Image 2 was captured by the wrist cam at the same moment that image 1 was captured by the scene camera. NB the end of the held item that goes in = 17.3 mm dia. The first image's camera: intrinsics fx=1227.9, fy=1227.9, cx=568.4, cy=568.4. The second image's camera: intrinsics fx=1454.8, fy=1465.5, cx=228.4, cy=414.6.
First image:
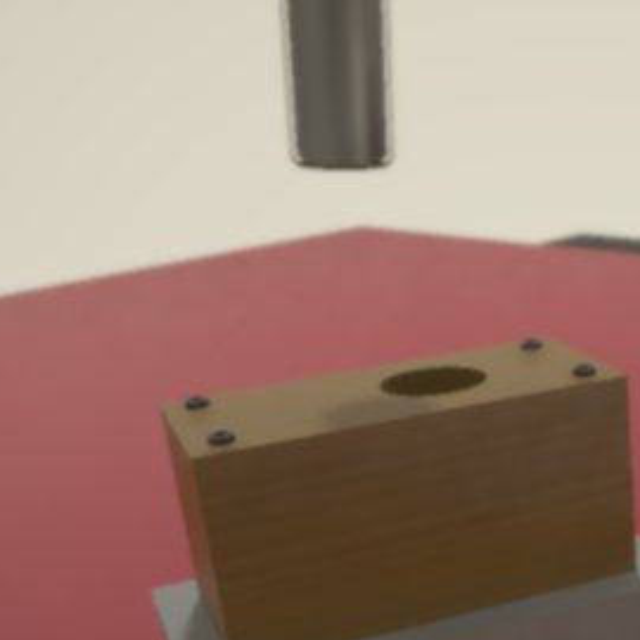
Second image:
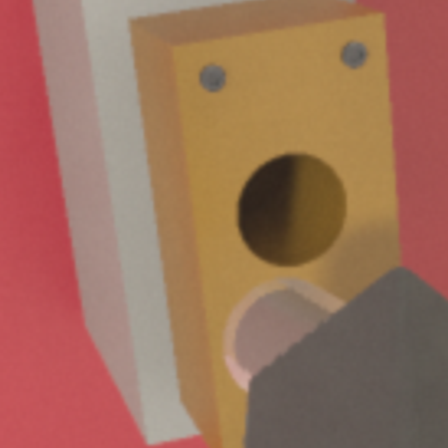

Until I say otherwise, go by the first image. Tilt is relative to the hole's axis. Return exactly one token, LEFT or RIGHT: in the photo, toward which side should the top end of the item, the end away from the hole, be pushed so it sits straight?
LEFT

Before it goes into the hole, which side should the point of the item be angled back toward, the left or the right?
It should be angled back toward the right.

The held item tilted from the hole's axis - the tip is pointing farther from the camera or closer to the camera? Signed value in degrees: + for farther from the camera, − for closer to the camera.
+2

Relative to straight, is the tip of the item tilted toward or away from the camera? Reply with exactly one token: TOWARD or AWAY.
AWAY

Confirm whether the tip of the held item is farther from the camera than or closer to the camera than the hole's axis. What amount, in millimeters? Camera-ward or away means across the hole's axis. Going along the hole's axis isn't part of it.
10.7 mm farther

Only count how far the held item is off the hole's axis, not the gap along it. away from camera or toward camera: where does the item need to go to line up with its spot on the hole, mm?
toward camera, 10.7 mm
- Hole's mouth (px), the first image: (433, 381)
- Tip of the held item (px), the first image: (342, 164)
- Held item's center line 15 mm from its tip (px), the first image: (338, 67)
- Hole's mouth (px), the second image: (292, 210)
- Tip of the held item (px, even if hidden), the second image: (280, 338)
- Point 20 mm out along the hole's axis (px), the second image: (331, 242)
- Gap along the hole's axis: 35.5 mm
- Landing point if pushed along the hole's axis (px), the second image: (218, 268)
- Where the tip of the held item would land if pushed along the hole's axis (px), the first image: (370, 371)

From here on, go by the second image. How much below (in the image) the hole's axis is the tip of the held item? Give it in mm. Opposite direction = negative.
+8.7
